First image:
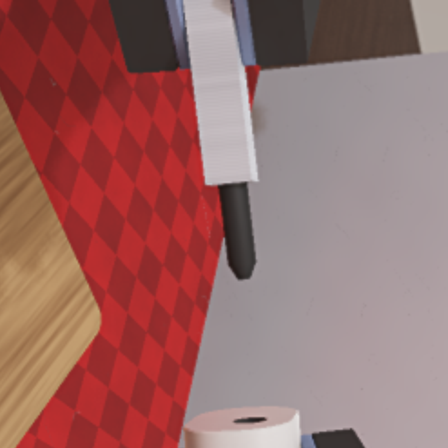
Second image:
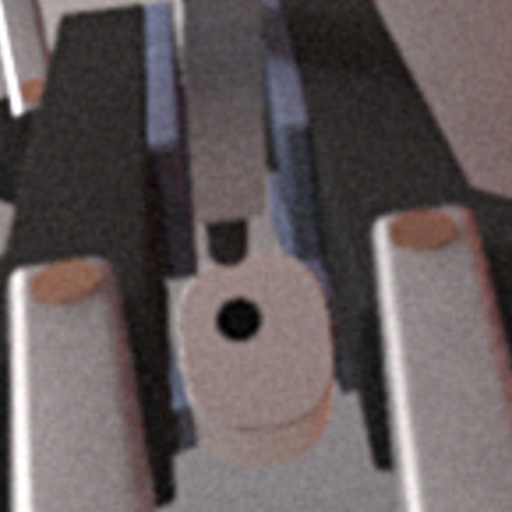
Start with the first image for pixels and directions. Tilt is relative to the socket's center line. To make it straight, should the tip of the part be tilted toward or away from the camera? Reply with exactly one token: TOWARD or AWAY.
TOWARD

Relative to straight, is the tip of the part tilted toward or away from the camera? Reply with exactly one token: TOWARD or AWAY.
AWAY

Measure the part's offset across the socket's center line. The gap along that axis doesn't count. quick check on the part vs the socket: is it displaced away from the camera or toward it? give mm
away from the camera, 0.8 mm

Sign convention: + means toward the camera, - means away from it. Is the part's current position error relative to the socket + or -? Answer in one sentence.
The error is -.

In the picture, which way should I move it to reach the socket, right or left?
left

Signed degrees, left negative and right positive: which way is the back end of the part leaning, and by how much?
-2.4°

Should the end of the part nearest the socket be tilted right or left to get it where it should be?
left

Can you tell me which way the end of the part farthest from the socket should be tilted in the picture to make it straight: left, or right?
Right
